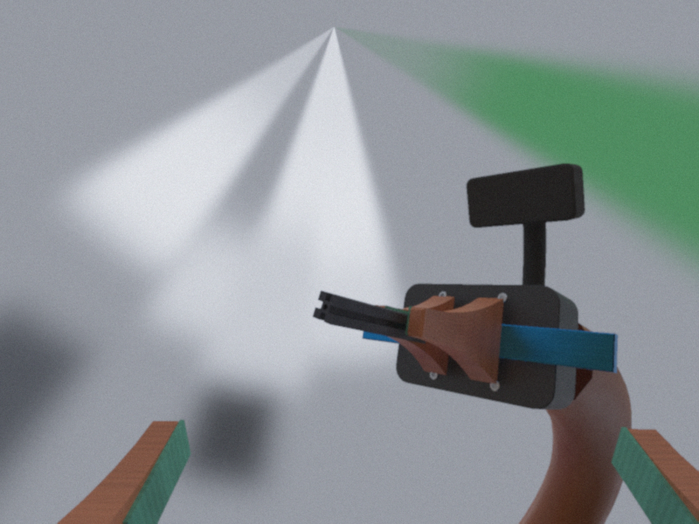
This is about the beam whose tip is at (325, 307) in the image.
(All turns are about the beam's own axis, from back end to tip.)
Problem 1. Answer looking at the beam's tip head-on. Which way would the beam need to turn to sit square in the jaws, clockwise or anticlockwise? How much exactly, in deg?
12° anticlockwise
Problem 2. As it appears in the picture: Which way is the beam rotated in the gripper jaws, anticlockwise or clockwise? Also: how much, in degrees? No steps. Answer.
12° clockwise
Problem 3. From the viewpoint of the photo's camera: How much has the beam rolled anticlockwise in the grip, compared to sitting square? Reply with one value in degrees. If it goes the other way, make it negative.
-12
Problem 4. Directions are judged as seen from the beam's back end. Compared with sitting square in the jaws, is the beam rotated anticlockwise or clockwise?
anticlockwise
